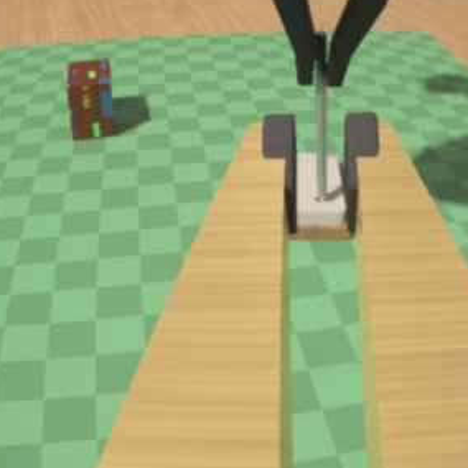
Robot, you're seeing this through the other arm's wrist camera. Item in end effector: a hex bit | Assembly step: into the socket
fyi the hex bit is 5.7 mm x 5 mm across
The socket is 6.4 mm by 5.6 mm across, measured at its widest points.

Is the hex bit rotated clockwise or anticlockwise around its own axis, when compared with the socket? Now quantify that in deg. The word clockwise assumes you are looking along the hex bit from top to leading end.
Can't tell exactly from this view: somewhere between 38° clockwise and 22° anticlockwise. A closer look or another angle would help.

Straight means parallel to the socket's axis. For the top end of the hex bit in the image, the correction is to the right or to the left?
right

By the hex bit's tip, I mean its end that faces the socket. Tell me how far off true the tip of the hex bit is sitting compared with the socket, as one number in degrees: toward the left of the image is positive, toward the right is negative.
-4°

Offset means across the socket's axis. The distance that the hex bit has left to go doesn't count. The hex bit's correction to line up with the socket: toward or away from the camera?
Away

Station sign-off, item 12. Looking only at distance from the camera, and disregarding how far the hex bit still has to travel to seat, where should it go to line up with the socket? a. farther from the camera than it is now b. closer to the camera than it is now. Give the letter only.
a

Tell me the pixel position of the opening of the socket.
(321, 198)

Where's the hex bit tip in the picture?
(322, 193)

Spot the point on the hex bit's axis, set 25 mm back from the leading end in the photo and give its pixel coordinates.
(321, 147)

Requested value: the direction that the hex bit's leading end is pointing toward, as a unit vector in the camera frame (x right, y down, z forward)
[-0.03, 0.85, 0.53]

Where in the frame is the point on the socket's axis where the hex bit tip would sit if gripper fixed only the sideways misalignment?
(321, 189)

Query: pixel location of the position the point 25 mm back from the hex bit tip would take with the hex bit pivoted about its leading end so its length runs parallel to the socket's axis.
(325, 147)

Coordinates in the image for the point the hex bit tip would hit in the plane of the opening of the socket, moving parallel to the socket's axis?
(321, 202)
